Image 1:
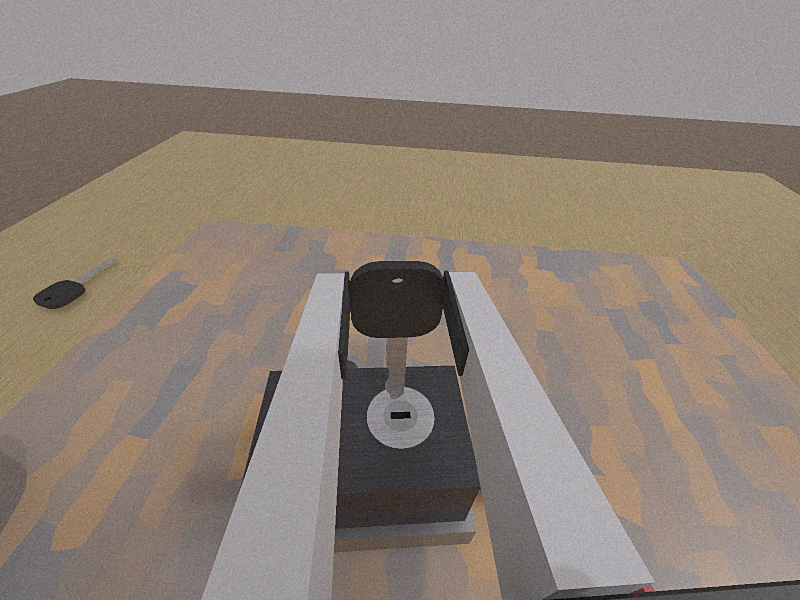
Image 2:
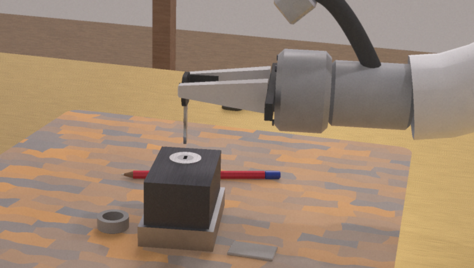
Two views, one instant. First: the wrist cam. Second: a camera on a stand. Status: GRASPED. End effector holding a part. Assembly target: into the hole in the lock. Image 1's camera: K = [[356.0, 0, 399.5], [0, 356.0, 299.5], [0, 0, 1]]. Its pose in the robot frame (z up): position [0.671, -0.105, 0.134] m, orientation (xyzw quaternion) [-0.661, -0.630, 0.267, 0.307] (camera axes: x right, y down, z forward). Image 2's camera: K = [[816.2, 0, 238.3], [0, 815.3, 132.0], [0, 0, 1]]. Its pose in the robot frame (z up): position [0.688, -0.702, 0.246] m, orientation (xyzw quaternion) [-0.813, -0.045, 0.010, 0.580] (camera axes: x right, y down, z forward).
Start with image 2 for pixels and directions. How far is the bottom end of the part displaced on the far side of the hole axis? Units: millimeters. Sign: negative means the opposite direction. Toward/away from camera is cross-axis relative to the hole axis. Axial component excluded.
-3.0

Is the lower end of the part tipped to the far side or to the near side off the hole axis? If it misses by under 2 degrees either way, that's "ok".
ok

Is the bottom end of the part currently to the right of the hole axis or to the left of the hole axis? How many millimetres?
0.5 mm left

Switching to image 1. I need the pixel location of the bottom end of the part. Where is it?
[393, 396]

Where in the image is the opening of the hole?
[400, 415]

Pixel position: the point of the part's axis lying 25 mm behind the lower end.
[395, 350]

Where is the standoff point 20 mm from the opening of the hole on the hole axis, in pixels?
[402, 384]

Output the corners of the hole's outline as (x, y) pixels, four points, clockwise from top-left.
[390, 412], [410, 411], [410, 418], [390, 419]

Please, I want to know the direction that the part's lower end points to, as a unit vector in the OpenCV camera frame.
[-0.03, 0.74, 0.67]

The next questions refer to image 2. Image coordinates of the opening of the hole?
[185, 157]

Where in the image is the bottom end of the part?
[185, 143]

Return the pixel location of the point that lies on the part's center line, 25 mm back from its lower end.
[185, 113]

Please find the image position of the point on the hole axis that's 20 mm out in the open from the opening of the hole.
[185, 134]

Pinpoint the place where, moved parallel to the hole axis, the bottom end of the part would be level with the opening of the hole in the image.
[184, 158]

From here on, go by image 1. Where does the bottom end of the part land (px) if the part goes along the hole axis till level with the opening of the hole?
[392, 415]

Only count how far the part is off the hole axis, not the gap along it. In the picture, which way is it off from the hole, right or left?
left

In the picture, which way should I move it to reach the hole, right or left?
right
